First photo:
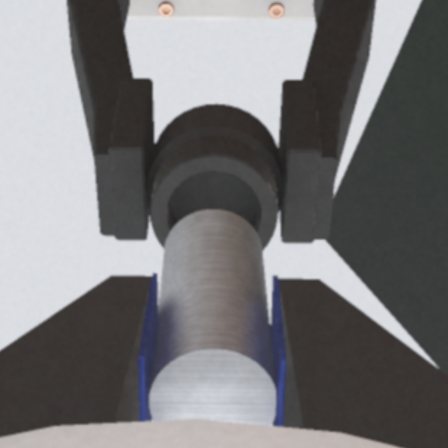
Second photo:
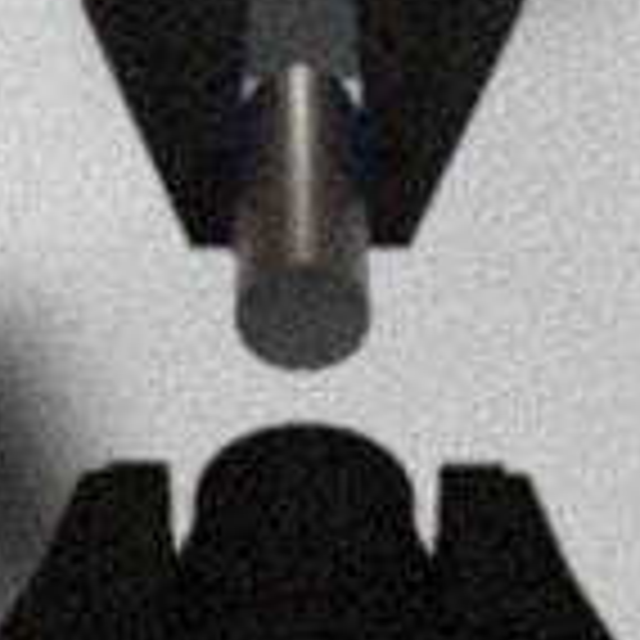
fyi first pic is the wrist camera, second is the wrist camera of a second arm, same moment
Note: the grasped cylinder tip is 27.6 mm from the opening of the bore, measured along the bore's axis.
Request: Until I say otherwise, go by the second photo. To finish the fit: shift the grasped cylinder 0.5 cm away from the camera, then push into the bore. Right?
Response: Yes. It's already straight, so go ahead.
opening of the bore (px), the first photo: (213, 215)
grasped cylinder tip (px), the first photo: (213, 254)
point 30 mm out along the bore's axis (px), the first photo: (210, 286)
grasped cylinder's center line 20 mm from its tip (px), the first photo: (213, 311)
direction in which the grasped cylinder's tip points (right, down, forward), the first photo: [0.02, -0.48, 0.88]
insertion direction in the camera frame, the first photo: [0.04, -0.49, 0.87]
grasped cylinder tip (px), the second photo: (303, 319)
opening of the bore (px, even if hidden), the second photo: (304, 502)
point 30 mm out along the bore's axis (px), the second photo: (305, 338)
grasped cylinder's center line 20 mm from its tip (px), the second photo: (301, 225)
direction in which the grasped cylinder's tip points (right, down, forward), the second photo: [0.00, 0.76, -0.65]
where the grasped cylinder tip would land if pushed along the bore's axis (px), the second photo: (301, 472)
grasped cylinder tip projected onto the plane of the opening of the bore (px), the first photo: (215, 192)
